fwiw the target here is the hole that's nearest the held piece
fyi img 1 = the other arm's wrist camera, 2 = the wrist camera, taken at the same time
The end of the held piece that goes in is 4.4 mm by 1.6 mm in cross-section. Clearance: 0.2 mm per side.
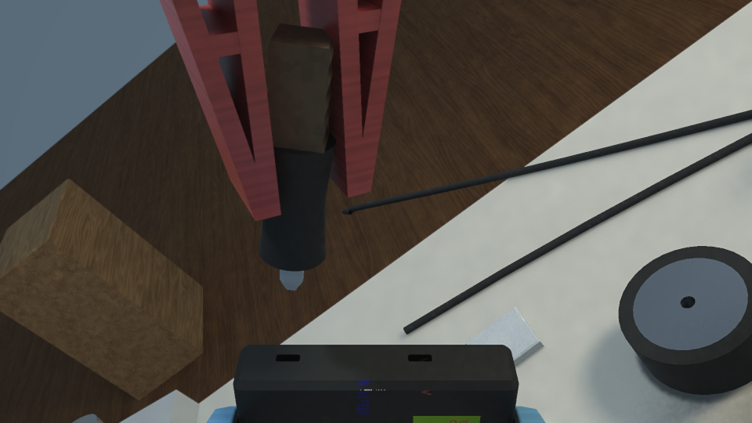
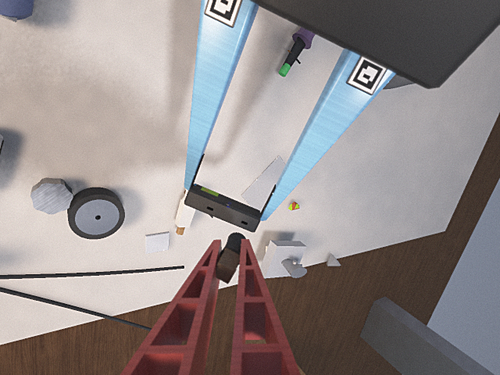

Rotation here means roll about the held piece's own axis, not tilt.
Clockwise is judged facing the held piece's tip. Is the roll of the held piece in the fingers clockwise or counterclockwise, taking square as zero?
Counterclockwise

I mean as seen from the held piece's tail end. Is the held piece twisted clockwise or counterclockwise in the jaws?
Clockwise

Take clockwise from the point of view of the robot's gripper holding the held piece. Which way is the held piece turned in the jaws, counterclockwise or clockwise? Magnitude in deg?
29° clockwise

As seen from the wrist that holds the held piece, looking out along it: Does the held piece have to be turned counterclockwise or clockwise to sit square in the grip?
Counterclockwise
